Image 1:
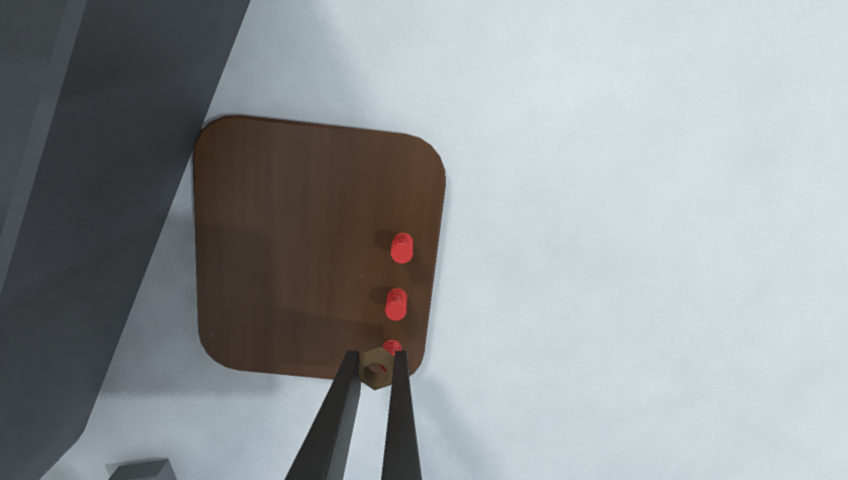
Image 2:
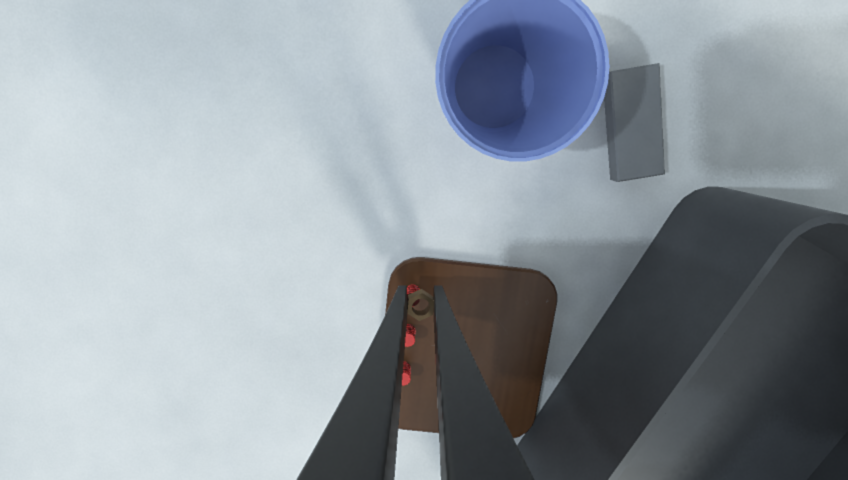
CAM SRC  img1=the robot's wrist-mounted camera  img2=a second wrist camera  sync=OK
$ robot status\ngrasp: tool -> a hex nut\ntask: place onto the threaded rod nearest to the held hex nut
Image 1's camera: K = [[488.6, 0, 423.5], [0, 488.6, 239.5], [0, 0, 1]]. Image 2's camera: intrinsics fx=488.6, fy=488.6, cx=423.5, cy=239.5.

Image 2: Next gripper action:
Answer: Tilt the hex nut's rear end 5.5° left, pivoting on its leading end. Shift the hex nut 3.0 mm left and 0.8 mm toward the camera. Then slide it straight on.
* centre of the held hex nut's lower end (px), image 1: (379, 363)
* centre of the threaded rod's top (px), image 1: (390, 365)
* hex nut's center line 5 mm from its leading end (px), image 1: (376, 373)
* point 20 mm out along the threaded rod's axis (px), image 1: (384, 409)
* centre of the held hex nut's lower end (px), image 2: (419, 302)
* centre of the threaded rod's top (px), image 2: (412, 299)
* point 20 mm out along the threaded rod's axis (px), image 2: (410, 320)
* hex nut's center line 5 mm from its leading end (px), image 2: (420, 307)
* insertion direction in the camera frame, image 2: [0.00, -0.24, 0.97]
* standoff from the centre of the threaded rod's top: 0.6 mm
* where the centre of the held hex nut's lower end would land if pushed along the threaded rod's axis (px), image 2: (419, 301)
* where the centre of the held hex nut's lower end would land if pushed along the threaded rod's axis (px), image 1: (379, 362)
